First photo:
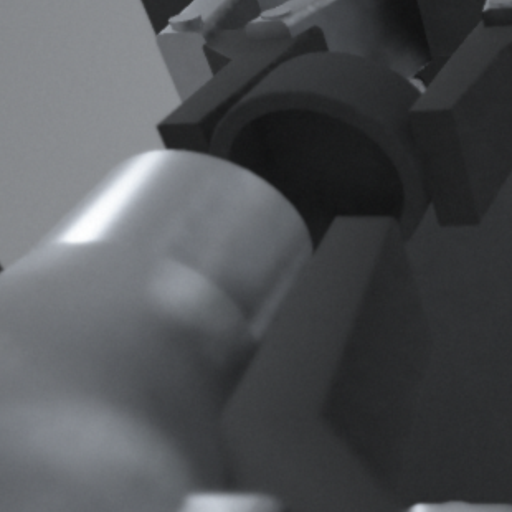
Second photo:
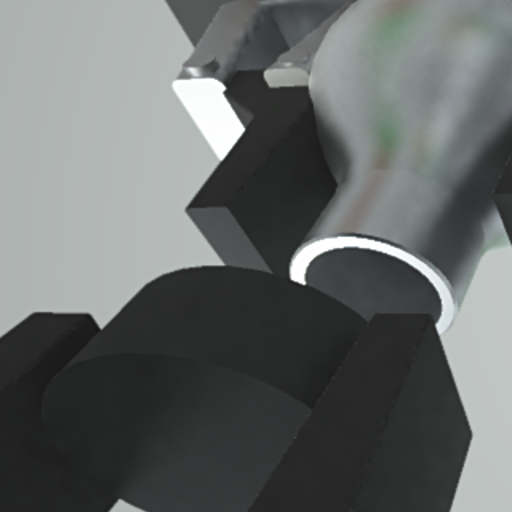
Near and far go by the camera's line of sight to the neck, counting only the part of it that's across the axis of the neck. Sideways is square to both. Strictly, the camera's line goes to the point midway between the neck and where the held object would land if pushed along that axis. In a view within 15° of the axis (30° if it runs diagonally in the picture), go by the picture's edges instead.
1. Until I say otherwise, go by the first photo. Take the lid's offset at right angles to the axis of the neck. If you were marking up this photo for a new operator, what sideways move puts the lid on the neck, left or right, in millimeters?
Left, 7 mm
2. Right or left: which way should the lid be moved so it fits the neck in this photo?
left
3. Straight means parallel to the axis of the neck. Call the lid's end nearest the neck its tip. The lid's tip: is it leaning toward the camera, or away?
toward
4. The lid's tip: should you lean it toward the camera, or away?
away
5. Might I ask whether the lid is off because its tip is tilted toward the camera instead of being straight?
Yes
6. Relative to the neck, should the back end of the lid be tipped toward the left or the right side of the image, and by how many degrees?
Toward the left side, 3 degrees
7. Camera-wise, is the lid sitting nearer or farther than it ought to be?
farther
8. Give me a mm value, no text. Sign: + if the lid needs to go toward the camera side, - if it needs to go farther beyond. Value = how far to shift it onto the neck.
6
